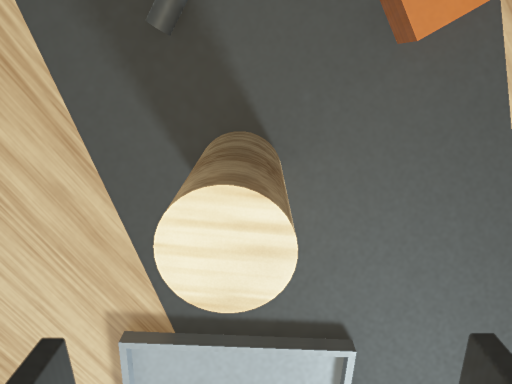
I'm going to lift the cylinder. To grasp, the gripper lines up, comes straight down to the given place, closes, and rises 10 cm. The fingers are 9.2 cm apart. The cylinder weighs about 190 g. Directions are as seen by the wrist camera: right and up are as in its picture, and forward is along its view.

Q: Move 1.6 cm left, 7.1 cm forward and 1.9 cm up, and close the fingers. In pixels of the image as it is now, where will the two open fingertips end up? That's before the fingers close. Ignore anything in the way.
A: [117, 241] and [330, 238]

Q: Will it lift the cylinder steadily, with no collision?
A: Yes

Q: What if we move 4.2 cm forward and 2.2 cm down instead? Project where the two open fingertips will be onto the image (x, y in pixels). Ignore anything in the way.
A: [131, 368] and [394, 366]

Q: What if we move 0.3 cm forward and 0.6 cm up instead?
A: [78, 333] and [455, 329]

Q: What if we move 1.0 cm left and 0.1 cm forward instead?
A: [31, 360] and [415, 357]

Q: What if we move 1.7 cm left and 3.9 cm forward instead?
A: [78, 310] and [346, 307]

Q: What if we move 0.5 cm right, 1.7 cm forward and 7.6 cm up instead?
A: [119, 69] and [445, 62]

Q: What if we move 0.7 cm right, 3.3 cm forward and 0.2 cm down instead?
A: [144, 321] and [424, 317]
